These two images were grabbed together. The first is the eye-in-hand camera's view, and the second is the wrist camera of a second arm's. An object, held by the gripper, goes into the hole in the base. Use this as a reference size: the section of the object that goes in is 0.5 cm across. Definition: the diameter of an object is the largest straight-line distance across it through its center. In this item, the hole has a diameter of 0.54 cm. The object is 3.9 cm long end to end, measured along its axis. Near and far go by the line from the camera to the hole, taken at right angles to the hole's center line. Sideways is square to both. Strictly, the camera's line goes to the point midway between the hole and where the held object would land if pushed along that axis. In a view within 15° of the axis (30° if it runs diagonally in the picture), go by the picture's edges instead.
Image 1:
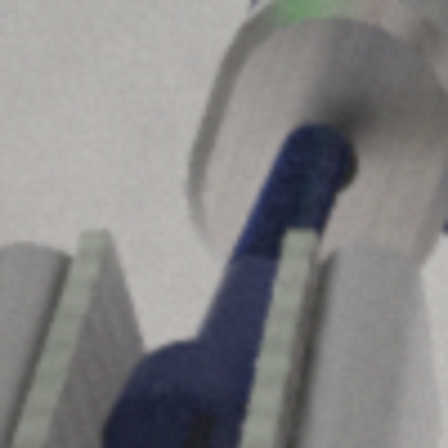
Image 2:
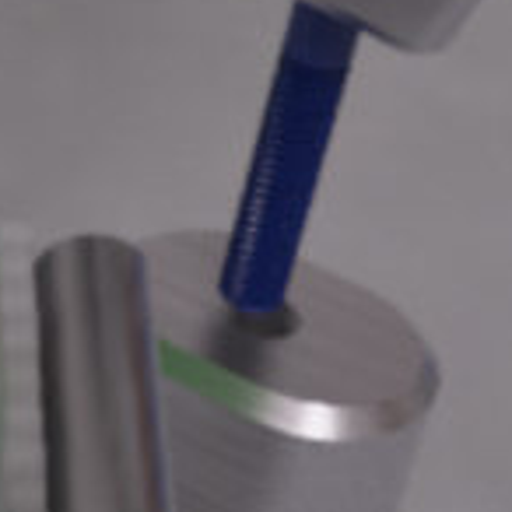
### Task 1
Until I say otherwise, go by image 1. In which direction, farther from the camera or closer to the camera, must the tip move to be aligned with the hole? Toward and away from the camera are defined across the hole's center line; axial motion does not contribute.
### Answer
farther

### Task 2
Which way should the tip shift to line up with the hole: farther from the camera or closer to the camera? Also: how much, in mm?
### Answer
farther, 1.2 mm

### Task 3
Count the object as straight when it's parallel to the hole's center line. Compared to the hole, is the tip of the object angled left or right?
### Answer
Left.

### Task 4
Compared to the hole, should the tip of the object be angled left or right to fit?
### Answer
Right.

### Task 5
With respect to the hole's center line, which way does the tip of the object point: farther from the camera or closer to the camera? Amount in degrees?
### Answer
closer, 0.6 degrees

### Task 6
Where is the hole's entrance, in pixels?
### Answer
(321, 162)

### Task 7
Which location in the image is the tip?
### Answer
(316, 152)

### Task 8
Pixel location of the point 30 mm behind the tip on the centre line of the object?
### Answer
(225, 371)

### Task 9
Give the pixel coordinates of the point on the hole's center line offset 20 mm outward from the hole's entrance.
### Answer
(259, 288)

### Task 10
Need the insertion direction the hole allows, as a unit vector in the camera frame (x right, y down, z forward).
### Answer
[0.02, -0.45, 0.89]

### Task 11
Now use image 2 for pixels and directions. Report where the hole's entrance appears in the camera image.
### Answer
(264, 315)

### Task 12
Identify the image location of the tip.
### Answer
(250, 294)

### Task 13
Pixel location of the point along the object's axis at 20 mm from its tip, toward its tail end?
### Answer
(316, 56)

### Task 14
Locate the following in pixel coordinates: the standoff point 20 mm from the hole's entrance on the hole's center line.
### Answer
(323, 82)

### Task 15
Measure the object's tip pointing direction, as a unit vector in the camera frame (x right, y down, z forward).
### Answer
[-0.13, 0.80, 0.58]

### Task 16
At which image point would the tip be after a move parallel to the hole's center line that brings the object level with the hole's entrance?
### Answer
(245, 311)

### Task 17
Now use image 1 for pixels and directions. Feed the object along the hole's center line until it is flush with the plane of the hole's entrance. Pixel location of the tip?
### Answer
(320, 144)
